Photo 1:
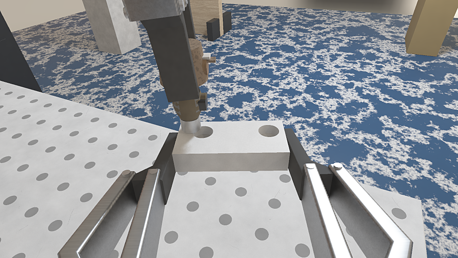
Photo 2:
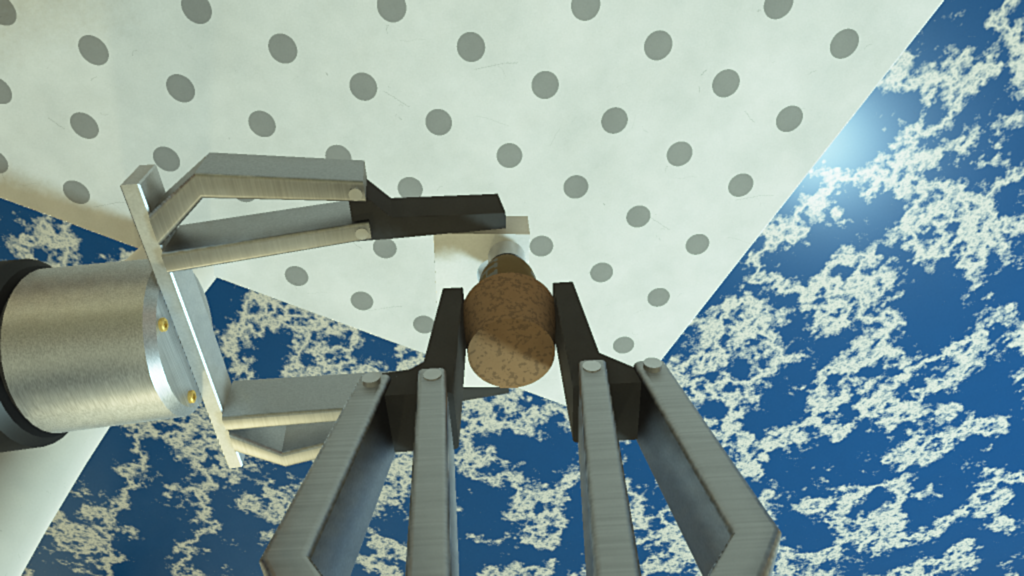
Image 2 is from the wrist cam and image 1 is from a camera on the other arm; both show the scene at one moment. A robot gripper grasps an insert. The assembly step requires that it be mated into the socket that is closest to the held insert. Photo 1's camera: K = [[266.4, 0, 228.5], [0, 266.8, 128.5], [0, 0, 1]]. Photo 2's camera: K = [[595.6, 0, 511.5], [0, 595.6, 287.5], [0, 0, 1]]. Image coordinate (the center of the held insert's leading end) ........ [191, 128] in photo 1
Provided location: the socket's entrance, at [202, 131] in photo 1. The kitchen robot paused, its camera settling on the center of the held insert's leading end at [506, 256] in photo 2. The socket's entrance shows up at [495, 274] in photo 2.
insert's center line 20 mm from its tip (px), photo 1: [187, 103]
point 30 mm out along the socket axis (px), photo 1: [198, 94]
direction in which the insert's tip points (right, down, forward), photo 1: [0.04, 0.81, 0.58]
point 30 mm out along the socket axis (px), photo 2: [496, 318]
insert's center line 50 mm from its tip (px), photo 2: [510, 334]
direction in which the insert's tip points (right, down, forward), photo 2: [-0.03, -0.53, 0.85]
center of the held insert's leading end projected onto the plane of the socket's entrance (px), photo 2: [506, 255]
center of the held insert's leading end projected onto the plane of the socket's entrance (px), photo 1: [191, 128]
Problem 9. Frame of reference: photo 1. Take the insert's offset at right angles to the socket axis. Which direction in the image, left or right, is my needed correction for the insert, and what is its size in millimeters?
Right, 7.7 mm
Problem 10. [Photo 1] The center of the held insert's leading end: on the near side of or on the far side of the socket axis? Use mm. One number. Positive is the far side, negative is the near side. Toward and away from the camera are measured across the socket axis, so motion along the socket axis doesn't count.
5.7
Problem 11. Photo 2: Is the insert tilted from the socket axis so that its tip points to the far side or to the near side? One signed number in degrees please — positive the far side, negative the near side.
0.0
